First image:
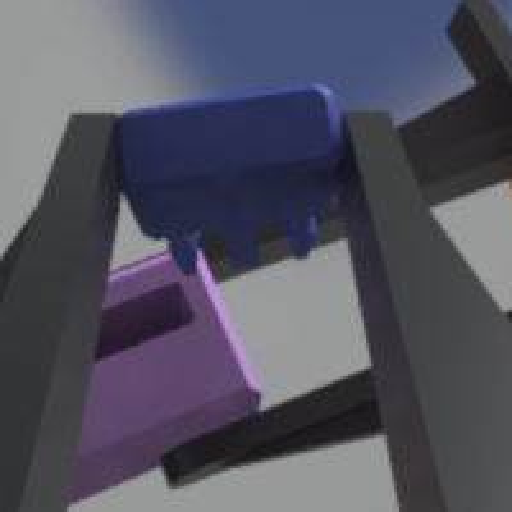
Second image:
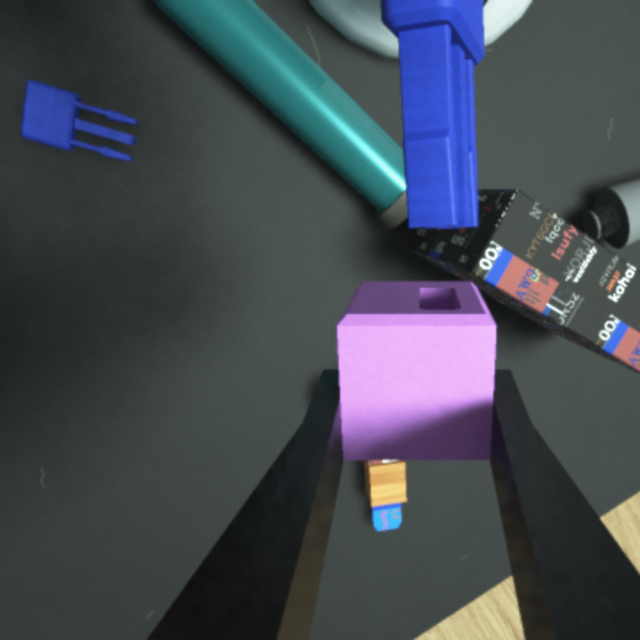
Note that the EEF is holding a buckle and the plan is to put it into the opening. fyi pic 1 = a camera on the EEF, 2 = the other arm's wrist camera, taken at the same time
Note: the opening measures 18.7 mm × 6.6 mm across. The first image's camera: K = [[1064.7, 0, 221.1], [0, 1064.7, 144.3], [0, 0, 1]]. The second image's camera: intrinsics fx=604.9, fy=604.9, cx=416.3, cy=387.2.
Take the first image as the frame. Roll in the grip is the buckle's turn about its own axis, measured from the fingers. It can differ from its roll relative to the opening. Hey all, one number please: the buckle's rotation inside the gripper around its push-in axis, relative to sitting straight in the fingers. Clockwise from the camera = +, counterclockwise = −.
-7.3°
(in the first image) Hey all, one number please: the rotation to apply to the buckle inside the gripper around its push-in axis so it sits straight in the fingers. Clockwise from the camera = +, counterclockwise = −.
7.3°
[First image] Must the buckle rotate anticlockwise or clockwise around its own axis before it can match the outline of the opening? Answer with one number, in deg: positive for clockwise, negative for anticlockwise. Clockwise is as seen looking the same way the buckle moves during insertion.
-15.4
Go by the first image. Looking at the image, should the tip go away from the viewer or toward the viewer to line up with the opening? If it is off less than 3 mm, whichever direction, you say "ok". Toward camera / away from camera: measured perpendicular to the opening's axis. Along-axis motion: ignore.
Toward
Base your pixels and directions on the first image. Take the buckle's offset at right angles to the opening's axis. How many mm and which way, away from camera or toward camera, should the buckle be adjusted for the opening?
6.2 mm toward the camera.
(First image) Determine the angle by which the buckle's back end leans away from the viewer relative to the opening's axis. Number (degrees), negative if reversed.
-5.2
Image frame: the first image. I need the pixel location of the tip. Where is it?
(243, 245)
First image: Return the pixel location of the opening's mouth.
(126, 325)
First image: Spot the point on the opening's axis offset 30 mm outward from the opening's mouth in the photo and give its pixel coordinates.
(110, 248)
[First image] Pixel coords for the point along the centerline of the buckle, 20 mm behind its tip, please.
(235, 198)
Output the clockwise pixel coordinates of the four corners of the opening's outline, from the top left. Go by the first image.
(54, 328), (179, 279), (197, 321), (70, 372)
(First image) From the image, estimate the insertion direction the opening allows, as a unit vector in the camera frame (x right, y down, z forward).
[-0.02, 0.44, 0.90]
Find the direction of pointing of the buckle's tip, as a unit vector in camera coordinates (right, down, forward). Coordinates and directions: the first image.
[0.06, 0.35, 0.93]
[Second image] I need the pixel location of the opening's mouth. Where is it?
(438, 297)
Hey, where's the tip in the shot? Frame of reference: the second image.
(446, 226)
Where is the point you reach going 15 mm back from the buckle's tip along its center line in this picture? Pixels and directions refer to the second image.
(441, 109)
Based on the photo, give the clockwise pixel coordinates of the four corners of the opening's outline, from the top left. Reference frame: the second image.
(419, 287), (454, 287), (461, 309), (419, 309)
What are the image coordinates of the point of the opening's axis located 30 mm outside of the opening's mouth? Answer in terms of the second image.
(441, 105)
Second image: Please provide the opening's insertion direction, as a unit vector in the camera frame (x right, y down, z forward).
[0.00, 0.94, 0.34]
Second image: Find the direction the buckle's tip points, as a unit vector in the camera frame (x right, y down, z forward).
[0.05, 0.97, 0.23]
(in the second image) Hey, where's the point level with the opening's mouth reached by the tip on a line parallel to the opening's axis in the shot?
(444, 321)
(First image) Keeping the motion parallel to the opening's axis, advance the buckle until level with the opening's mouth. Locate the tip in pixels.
(239, 278)
